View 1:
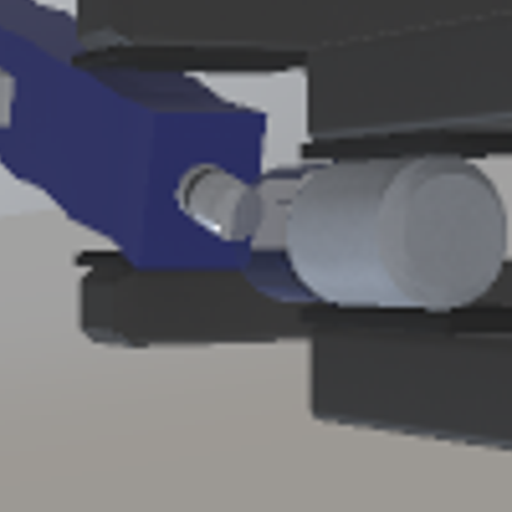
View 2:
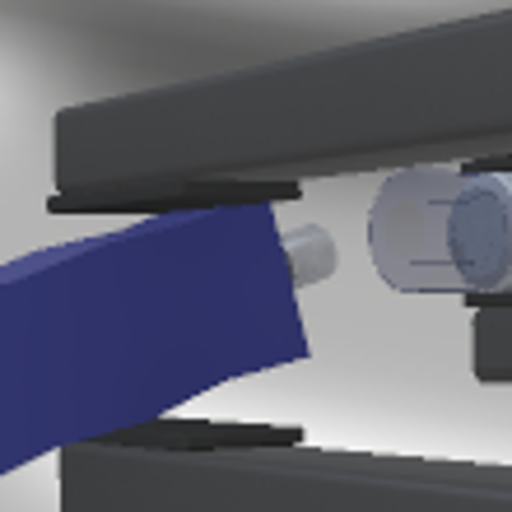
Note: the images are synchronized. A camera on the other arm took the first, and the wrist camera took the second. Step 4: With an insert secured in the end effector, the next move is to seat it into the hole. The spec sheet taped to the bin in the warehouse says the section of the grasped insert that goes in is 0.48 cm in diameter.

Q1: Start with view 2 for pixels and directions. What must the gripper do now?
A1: Tilt the insert's rear end 16° up in the image, pivoting on its tip. Move the insert 1.7 mm up in the image. Then push it straight in.
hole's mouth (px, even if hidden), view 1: (290, 233)
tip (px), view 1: (239, 213)
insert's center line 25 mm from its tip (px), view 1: (123, 141)
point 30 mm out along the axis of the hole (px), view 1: (137, 235)
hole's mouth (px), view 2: (403, 231)
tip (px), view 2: (319, 250)
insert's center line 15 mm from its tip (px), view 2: (175, 302)
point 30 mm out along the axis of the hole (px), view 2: (103, 228)
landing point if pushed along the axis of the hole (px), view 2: (405, 250)
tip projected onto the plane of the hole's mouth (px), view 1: (291, 212)
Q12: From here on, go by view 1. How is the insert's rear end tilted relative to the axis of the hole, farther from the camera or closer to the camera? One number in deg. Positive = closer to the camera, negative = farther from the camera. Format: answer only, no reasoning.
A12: 0
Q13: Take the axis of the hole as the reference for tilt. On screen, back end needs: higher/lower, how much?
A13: Lower, 16°
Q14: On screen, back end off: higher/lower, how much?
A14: Higher, 16°
